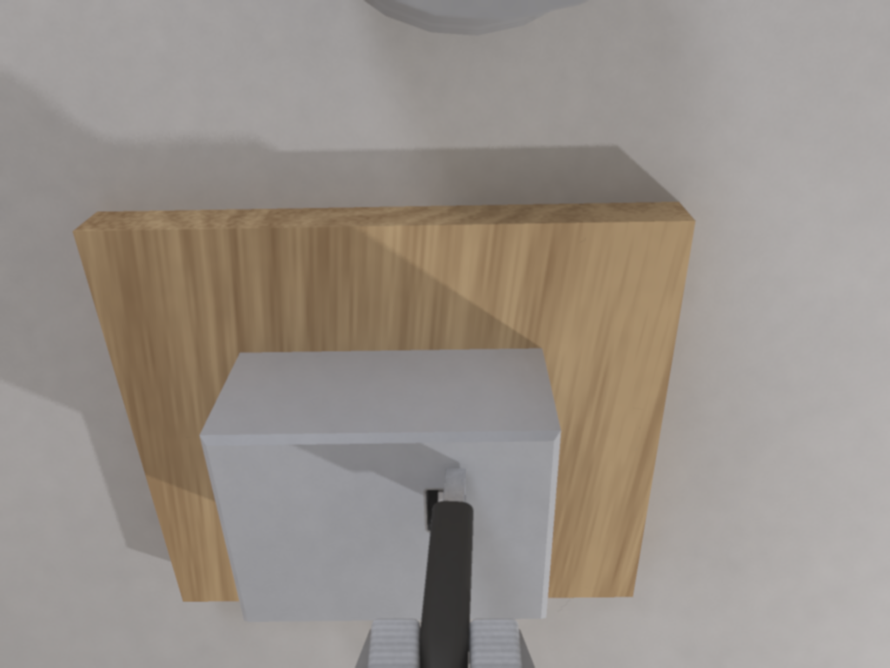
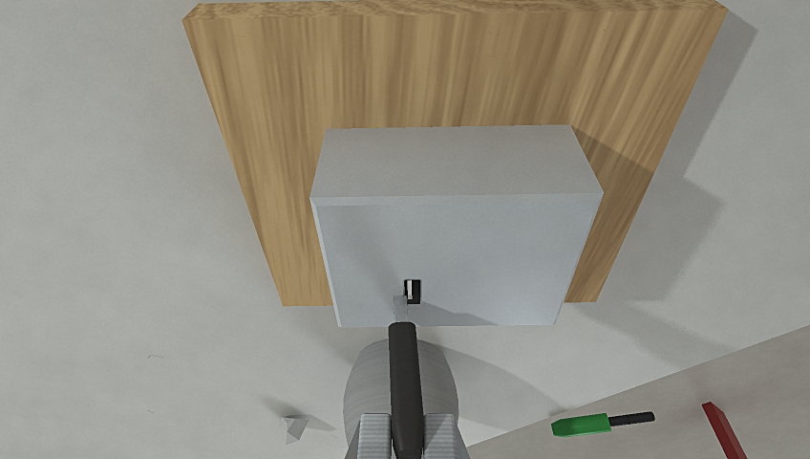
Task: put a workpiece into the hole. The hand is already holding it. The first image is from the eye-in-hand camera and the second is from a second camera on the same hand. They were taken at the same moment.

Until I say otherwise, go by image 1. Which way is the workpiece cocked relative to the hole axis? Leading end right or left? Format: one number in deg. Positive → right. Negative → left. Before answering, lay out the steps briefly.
Leading end at x=455, y=487
30 mm back along its center line: x=448, y=602
If it were straight, that would be at x=457, y=598
The difference has a component of 9.4 px left
At about 5.39 px/mm, that's 9.4 / 5.39 = 1.7 mm
Its tail end leans asin(1.7 / 30) = 3° that way, so its leading end points right
So: 3
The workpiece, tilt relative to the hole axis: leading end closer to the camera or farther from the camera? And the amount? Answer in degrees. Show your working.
If it were straight, the workpiece would be seen about 42° from end-on
It's seen about 44° from end-on
Its tail end leans 44 - 42 = 2° farther from the camera, so its leading end points closer to the camera
So: Closer, 2°
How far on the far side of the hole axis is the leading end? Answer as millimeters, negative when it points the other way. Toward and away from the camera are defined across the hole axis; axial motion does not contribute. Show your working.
Image 1: leading end at x=455, y=487, hole at x=437, y=510
Image 2: leading end at x=400, y=306, hole at x=412, y=292
Let g be the gap along the axis, d the offset away from image 1's camera, and s the offset to the right in image 1
s ≈ 4.1 mm
In image 1 it looks -5.0 mm out along the axis: 0.69 g + 0.72 d - 0.01 s = -5.0
In image 2 it looks 4.8 mm out along the axis: 0.79 g - 0.62 d - 0.01 s = 4.8
Solving: g = 0.4 mm, d = -7.3 mm
So: -7.3
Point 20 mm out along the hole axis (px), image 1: x=436, y=580
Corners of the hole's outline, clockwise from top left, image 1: x=425, y=489, x=448, y=489, x=449, y=530, x=427, y=531
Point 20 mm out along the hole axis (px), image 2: x=413, y=346
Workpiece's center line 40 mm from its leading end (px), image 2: x=407, y=425
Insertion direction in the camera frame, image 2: [0.00, -0.70, 0.72]
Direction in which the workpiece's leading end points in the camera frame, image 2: [-0.06, -0.67, 0.74]
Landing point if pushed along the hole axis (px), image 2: x=400, y=305
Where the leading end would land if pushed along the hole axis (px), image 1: x=455, y=486
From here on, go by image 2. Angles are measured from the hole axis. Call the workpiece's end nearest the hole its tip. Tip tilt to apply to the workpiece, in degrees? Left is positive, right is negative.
-3°
